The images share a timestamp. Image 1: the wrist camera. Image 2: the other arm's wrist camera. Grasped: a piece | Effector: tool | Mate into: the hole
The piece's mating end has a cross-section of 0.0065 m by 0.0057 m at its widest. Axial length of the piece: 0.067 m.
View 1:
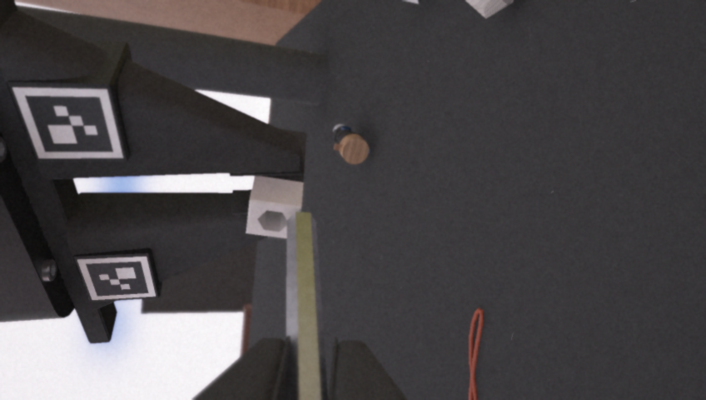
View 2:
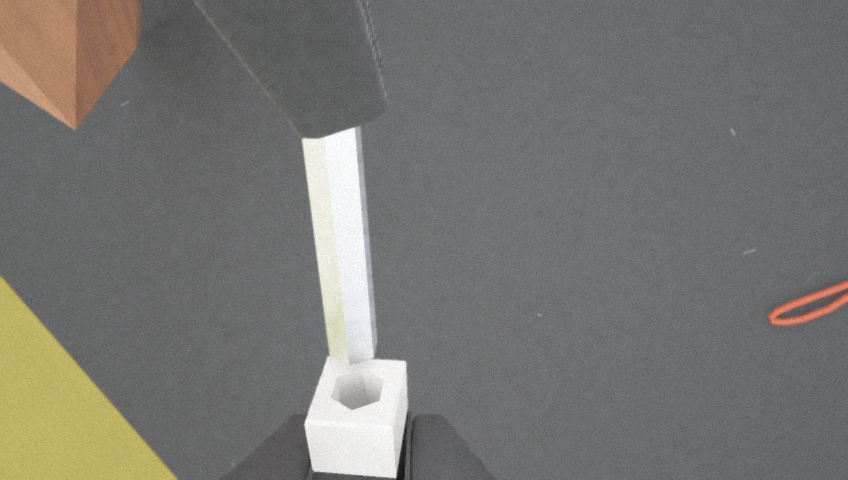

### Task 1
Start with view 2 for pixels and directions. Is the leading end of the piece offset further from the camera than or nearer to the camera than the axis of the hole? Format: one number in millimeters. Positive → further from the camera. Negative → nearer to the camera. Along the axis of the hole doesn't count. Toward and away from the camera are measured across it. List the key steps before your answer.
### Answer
View 2: tip at [354, 351], hole at [357, 388]
View 1: tip at [301, 220], hole at [273, 221]
Let g be the gap along the axis, d the offset away from view 2's camera, and s the offset to the right in view 2
s ≈ 0.0 mm
In view 2 it looks 4.8 mm out along the axis: 0.7 g + 0.71 d = 4.8
In view 1 it looks 6.1 mm across the axis (right is positive): 0.97 d + 0.26 s = 6.1
Solving: g = 0.5 mm, d = 6.3 mm
Final answer: +6.3
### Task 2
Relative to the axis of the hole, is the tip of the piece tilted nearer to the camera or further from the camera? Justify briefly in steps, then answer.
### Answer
If it were straight, the piece would be seen about 48° from end-on
It's seen about 52° from end-on
Its tail end leans 52 - 48 = 4° further from the camera, so its tip points nearer to the camera
Final answer: nearer
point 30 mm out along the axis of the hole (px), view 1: [257, 337]
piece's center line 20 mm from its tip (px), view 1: [303, 291]
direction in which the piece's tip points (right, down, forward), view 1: [-0.10, -0.64, 0.76]
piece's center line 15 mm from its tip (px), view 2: [344, 251]
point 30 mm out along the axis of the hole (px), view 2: [334, 162]
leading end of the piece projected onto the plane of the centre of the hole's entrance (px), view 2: [354, 353]
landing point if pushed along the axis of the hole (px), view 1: [301, 219]
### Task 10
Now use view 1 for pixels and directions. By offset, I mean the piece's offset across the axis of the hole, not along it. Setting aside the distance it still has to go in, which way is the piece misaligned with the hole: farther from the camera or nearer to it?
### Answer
Nearer
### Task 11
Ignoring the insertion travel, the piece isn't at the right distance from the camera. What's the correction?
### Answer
Move it farther from the camera.
